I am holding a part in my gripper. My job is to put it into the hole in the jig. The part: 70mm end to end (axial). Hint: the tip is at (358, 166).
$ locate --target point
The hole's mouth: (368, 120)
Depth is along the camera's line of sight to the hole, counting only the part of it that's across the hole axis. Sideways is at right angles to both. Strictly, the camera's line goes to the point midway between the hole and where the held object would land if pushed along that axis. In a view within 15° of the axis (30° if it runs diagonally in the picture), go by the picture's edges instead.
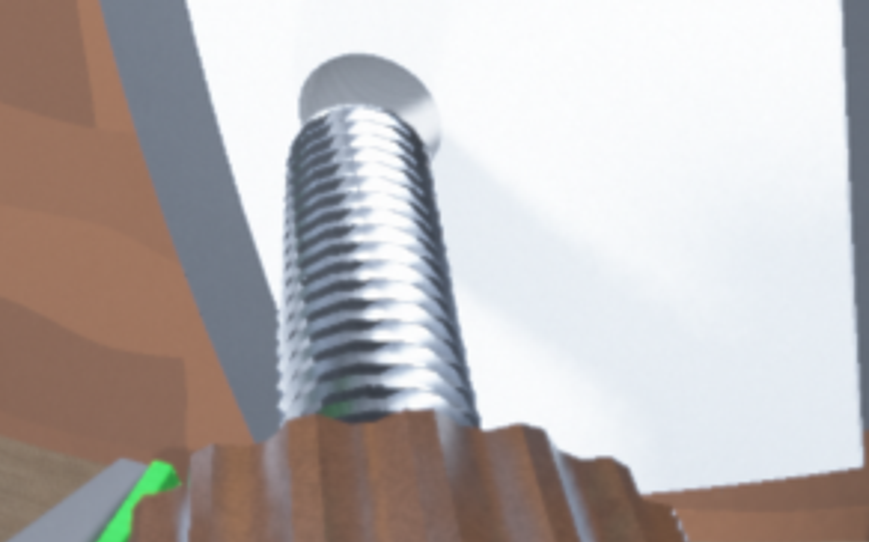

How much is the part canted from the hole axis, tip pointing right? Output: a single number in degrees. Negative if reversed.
-12

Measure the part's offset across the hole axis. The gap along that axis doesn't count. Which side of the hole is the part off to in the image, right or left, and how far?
Right, 0.7 mm

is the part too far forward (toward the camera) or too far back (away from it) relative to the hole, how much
too far back, 1.3 mm
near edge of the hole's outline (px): (393, 60)
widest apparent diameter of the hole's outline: 151 px
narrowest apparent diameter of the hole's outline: 125 px
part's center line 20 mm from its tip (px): (366, 283)
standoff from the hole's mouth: 7.2 mm
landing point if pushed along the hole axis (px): (371, 132)
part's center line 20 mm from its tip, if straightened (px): (316, 282)
